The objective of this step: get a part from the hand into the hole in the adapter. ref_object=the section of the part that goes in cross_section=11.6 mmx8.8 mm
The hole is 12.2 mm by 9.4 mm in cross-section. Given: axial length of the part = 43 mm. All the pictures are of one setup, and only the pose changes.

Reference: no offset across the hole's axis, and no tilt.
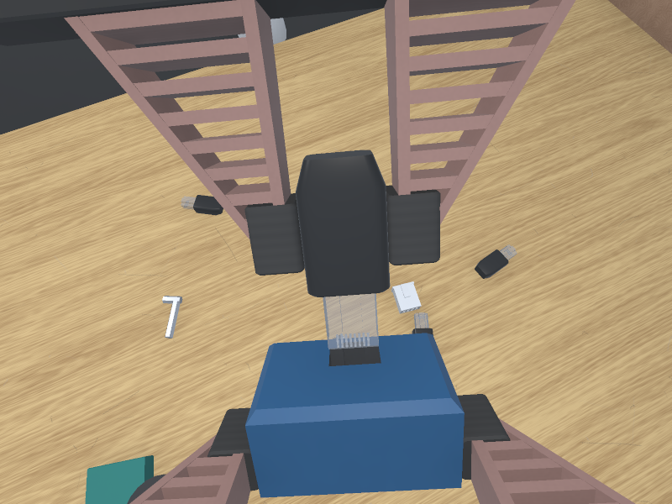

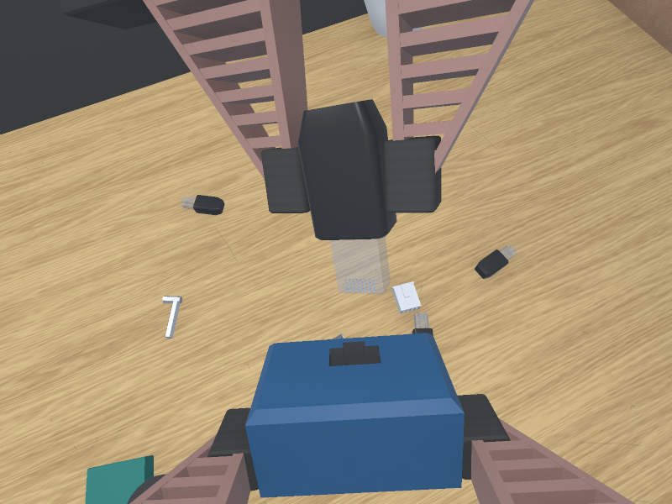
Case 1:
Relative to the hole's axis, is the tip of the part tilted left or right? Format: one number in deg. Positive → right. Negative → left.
4
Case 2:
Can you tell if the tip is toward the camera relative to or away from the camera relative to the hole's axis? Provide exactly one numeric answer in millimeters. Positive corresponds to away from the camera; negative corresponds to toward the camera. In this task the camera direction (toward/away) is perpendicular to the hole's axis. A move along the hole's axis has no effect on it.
8.8
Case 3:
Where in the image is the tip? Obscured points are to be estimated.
(364, 287)
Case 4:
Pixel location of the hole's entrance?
(354, 355)
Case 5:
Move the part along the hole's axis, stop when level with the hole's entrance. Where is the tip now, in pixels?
(368, 334)

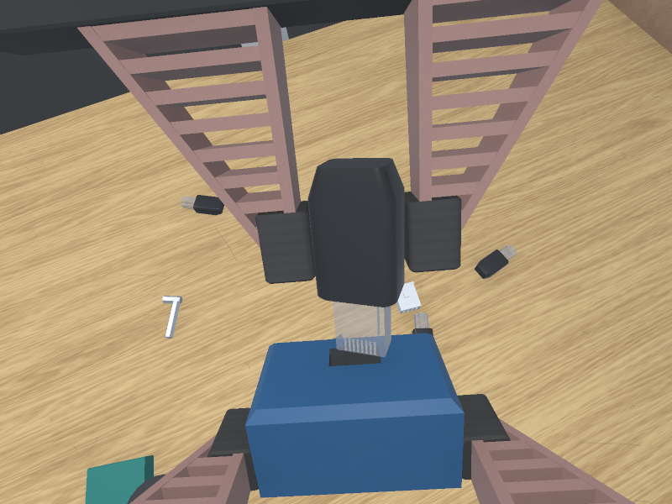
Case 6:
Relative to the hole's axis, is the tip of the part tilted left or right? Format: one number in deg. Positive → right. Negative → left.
-1
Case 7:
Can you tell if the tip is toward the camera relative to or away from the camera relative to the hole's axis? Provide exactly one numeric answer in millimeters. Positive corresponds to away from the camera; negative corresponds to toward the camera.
-0.2
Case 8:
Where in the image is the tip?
(364, 345)
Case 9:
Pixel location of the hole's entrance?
(354, 355)
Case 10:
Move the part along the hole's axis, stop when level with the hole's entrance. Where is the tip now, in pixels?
(365, 355)

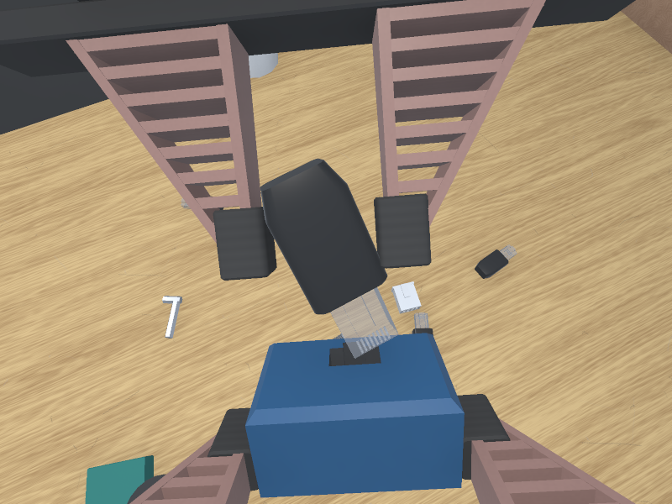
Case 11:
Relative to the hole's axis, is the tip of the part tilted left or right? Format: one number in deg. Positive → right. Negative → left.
19
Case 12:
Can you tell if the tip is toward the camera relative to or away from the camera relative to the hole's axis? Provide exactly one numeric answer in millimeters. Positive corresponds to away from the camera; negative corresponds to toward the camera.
0.2
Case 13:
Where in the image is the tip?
(372, 340)
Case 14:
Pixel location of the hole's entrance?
(354, 355)
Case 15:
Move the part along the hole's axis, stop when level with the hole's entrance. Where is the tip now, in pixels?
(373, 354)
